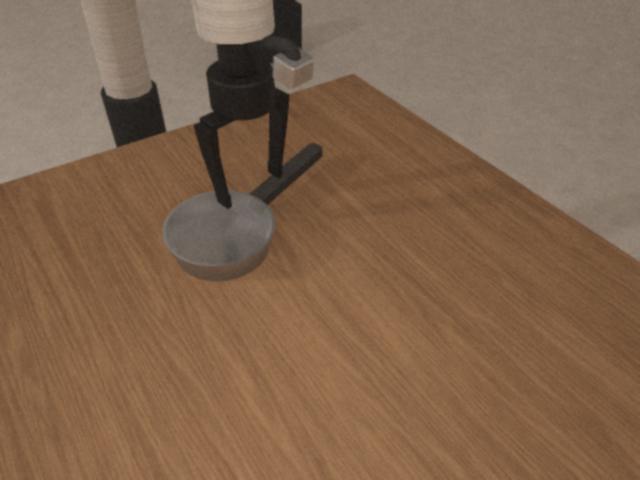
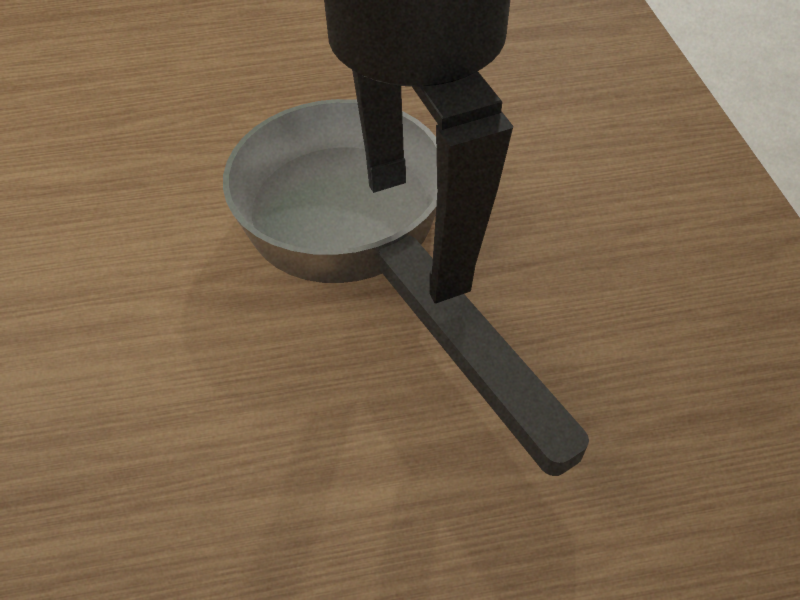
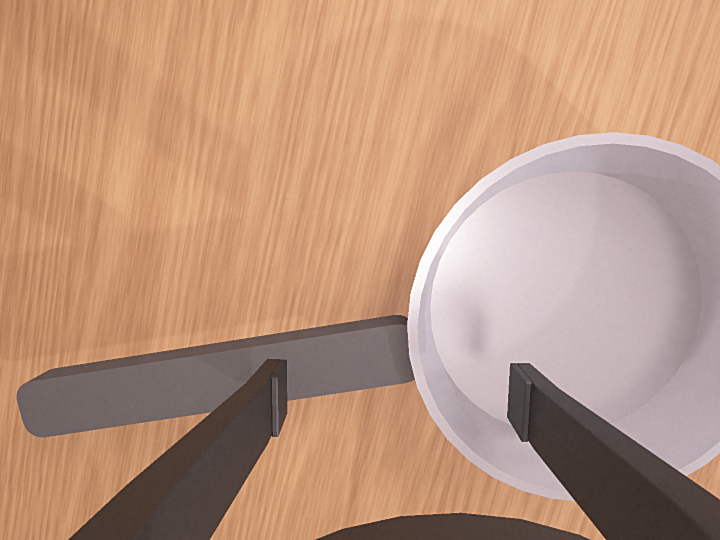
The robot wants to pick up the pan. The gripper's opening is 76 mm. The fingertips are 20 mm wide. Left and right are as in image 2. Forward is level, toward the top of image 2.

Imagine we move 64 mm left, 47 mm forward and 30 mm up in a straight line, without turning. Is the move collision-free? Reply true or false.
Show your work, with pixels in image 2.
Path of the gripper's tip: (416, 235) to (295, 134)
Height above the table: 37 mm to 66 mm
Nothing is in the way.
Answer: true
